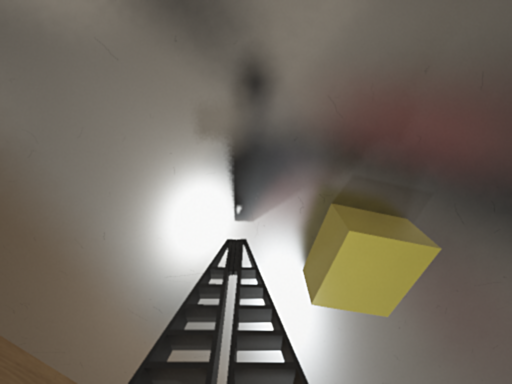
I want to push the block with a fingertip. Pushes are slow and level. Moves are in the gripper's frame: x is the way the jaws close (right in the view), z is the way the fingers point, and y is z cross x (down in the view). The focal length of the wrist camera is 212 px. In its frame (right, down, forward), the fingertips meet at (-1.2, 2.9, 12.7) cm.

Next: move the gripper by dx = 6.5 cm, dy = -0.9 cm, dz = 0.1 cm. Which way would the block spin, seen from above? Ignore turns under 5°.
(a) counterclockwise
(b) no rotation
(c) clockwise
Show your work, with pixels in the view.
The push goes from (236, 241) to (348, 230).
In the view, it goes mostly right.
The center of mass is at (360, 261).
The push's line passes above the center of mass.
Pushing right, above the center of mass, turns it clockwise.
Answer: c
